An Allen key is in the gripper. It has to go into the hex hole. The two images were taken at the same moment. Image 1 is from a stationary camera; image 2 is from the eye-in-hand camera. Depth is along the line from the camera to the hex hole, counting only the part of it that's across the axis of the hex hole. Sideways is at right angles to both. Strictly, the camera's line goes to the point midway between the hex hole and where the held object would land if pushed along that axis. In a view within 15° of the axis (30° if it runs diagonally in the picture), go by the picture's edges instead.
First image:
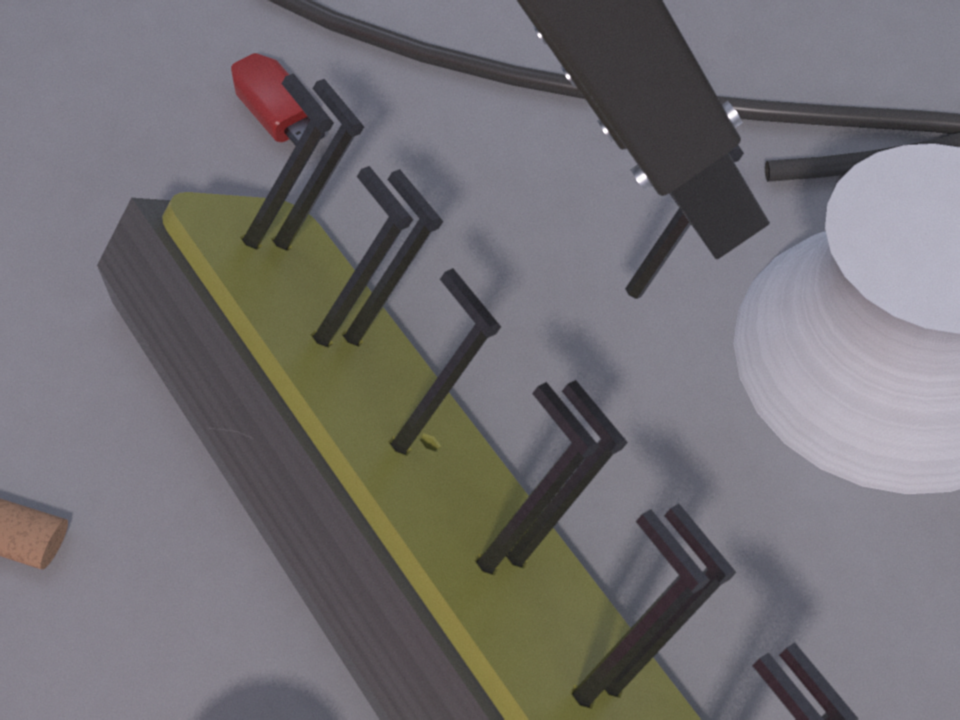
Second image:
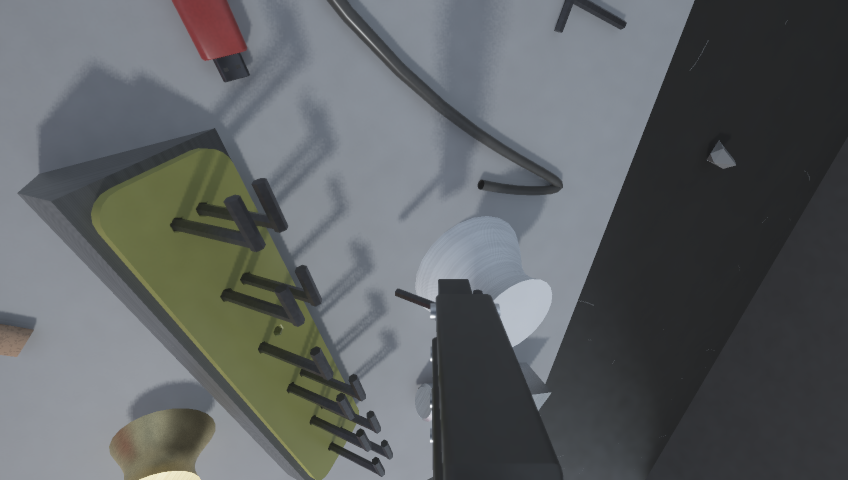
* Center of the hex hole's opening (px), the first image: (430, 442)
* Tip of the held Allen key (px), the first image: (632, 293)
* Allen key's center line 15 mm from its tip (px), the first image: (668, 240)
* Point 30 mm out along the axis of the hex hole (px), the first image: (505, 337)
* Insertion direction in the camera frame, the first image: [-0.51, 0.72, 0.48]
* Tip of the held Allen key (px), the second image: (396, 292)
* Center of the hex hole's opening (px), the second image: (278, 330)
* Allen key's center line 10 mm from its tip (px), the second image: (415, 298)
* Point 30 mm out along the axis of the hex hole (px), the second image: (332, 350)
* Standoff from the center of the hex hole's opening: 4.06 cm
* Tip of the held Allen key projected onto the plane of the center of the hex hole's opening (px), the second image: (326, 274)
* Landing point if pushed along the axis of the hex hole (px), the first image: (530, 426)
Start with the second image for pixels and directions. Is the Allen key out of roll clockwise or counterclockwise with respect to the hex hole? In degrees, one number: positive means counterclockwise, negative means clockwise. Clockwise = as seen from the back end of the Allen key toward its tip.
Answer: -18
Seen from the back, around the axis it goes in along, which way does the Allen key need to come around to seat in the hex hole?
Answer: Counterclockwise
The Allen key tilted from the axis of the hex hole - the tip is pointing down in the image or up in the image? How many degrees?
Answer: 6° up
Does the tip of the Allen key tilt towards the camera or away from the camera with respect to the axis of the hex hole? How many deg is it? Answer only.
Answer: 4° away
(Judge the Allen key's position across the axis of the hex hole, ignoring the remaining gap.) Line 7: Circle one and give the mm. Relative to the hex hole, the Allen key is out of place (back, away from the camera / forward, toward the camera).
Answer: Back, away from the camera, 17.4 mm
